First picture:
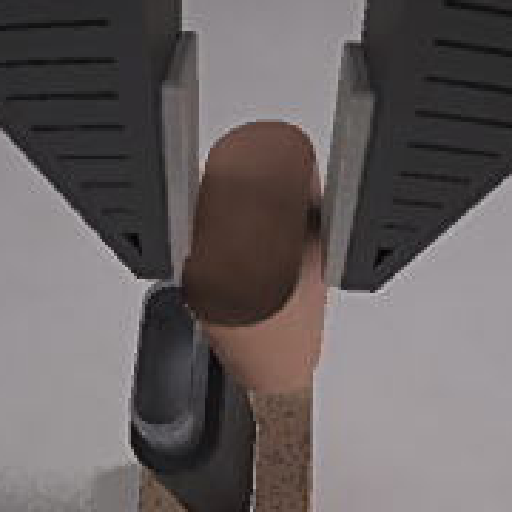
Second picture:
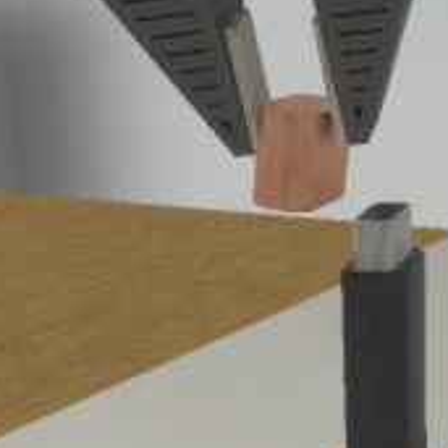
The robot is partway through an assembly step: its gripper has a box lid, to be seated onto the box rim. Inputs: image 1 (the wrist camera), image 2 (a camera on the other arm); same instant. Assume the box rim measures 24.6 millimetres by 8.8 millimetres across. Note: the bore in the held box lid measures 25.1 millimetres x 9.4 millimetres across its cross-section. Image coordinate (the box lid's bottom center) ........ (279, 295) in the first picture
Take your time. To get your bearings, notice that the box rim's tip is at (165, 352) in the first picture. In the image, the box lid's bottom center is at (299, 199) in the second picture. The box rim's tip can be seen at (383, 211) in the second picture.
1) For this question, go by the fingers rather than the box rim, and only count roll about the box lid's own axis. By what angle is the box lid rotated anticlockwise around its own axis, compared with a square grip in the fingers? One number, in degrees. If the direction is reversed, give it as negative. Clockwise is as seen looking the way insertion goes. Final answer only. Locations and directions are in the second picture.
-5.1
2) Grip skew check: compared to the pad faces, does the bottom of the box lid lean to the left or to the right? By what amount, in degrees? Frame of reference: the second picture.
Left, 13.4°
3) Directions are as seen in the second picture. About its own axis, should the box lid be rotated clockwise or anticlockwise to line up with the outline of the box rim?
Anticlockwise
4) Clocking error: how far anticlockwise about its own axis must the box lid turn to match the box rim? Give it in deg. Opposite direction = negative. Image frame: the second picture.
5.1
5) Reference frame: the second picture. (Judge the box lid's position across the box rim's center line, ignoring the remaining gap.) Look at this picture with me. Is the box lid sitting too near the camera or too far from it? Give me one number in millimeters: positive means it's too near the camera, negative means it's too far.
+3.2 mm
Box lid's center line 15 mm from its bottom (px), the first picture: (257, 236)
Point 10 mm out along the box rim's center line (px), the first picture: (149, 321)
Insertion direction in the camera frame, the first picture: [0.08, 0.34, 0.94]
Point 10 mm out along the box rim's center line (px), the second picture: (382, 164)
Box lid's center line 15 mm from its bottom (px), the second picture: (305, 126)
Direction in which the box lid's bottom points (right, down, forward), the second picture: [-0.11, 0.93, 0.34]
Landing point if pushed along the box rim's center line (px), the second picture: (300, 215)
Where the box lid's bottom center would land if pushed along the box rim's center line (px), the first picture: (281, 307)
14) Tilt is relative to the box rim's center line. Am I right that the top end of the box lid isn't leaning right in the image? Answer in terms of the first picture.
Yes
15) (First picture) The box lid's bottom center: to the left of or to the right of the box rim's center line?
Right
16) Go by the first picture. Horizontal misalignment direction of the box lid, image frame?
right
